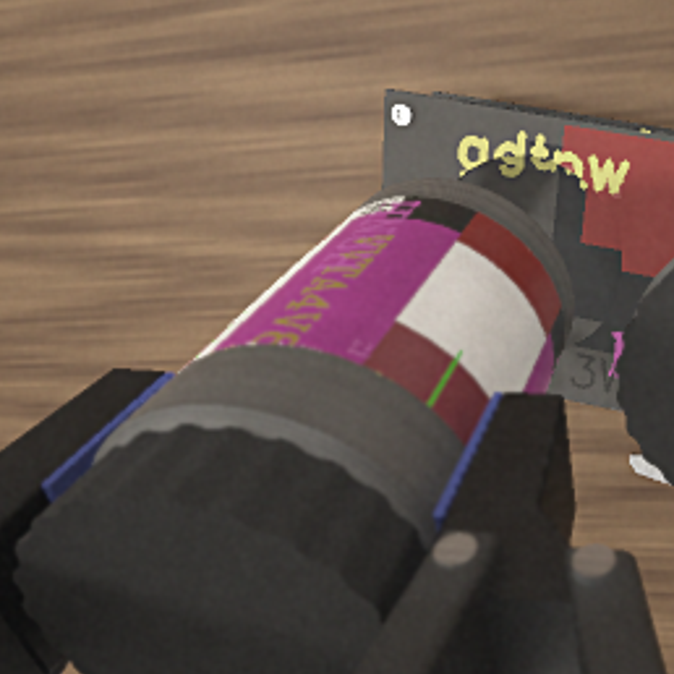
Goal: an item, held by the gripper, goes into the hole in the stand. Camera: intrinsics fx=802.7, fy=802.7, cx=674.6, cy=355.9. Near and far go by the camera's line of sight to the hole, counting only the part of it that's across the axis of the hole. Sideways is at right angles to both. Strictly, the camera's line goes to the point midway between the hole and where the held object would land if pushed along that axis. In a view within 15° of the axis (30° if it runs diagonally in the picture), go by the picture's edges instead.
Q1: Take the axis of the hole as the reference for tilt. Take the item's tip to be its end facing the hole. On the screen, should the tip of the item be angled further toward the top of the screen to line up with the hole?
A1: No
